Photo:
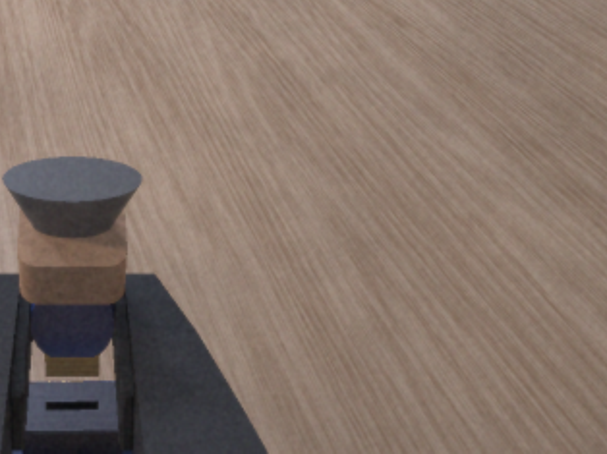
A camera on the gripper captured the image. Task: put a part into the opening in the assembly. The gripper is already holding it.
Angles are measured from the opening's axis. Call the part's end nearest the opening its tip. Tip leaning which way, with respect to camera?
Away from the camera.
